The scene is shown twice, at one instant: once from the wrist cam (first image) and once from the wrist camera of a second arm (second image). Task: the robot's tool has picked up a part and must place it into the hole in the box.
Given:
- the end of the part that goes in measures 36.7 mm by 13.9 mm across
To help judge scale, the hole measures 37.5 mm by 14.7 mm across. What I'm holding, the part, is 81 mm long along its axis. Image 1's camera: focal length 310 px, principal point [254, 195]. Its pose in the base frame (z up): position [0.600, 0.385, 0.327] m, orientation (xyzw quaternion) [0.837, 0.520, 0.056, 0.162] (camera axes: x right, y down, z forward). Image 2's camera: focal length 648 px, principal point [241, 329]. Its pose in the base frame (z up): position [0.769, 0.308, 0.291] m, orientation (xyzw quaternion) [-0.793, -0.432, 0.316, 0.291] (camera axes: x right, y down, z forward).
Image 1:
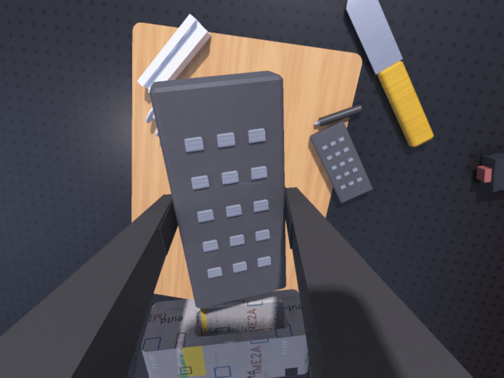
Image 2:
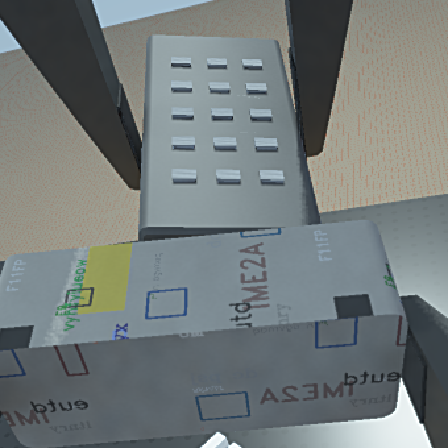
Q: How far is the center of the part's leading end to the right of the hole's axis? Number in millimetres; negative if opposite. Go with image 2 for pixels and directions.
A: 0.3
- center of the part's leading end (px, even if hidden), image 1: [239, 287]
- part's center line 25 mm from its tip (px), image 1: [233, 237]
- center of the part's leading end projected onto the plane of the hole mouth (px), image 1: [241, 310]
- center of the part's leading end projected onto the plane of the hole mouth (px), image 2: [233, 300]
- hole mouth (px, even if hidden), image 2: [230, 285]
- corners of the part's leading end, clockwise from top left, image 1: [196, 286], [275, 268], [284, 288], [198, 308]
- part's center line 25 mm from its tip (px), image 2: [224, 181]

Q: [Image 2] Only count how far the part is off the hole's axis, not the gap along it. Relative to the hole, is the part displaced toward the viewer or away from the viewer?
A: Away from the viewer

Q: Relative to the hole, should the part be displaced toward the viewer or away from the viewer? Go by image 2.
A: Toward the viewer
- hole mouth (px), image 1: [241, 317]
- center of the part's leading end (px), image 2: [231, 257]

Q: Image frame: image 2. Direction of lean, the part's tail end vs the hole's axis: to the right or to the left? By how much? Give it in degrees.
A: 2° left

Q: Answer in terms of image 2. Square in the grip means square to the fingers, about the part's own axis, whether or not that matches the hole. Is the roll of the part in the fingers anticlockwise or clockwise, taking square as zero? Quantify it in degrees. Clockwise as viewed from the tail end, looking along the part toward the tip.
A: 14° anticlockwise
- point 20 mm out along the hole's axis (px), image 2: [227, 220]
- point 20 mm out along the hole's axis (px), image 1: [238, 279]

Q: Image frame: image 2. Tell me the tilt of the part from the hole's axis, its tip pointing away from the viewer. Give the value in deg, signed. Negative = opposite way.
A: 4

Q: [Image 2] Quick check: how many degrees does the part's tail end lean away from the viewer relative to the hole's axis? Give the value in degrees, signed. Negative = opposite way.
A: -4

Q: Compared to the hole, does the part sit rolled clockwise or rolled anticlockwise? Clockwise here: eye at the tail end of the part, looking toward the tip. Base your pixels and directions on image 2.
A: anticlockwise

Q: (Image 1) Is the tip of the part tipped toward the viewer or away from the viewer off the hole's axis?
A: away

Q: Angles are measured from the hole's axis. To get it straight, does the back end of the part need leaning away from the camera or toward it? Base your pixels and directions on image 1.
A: Away from the camera
